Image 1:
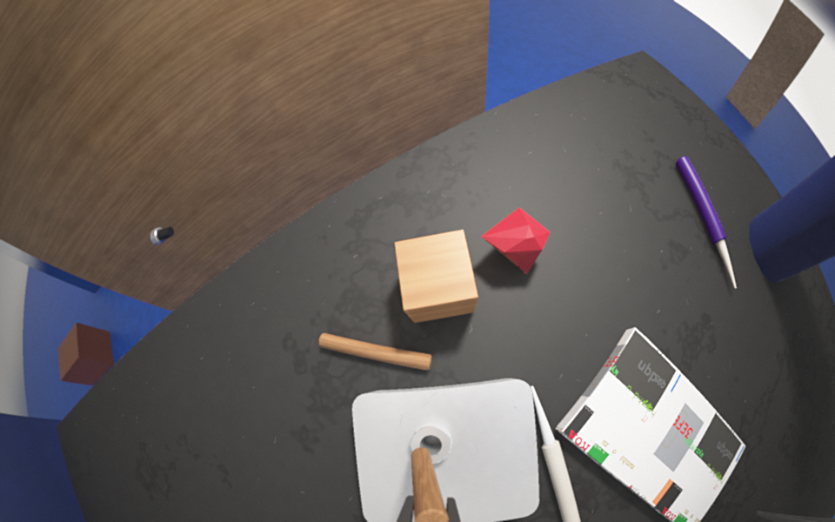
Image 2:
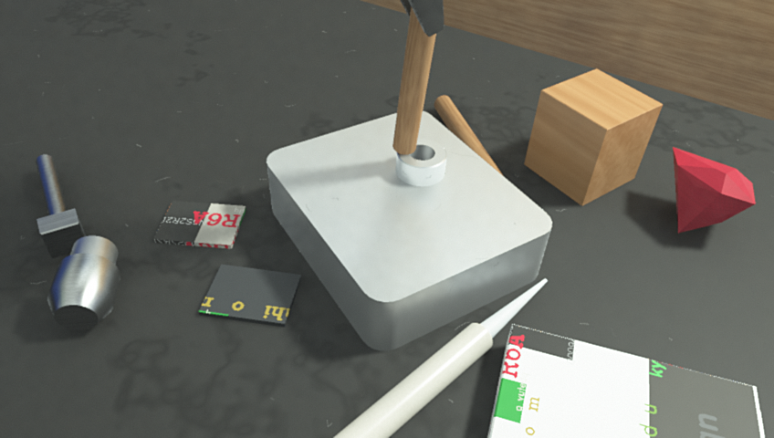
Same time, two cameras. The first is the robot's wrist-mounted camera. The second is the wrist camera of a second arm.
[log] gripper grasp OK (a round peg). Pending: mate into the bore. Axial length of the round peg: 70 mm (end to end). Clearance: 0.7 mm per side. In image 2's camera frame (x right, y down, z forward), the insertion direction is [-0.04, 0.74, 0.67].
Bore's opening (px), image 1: (430, 445)
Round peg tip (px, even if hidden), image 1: (420, 455)
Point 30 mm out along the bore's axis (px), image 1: (424, 462)
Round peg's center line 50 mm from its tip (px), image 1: (427, 496)
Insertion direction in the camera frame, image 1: [0.12, 0.34, 0.93]
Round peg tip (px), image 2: (404, 147)
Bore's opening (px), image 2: (421, 152)
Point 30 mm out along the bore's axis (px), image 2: (427, 84)
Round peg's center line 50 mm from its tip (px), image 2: (420, 39)
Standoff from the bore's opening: 0.8 mm
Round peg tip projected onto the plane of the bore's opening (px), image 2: (404, 149)
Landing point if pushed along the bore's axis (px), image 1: (420, 455)

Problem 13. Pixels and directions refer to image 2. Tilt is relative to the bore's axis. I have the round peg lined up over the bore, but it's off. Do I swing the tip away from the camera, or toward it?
Toward the camera.

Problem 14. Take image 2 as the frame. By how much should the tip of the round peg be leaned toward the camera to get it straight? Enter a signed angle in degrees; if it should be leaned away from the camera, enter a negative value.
8°

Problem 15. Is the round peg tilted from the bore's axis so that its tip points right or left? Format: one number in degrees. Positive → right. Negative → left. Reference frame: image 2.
-4

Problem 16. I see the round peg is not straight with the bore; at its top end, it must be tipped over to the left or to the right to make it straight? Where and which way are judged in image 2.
It must be tipped to the left.

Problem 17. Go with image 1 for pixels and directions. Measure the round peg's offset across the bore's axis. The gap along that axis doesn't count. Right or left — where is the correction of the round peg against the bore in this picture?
Right
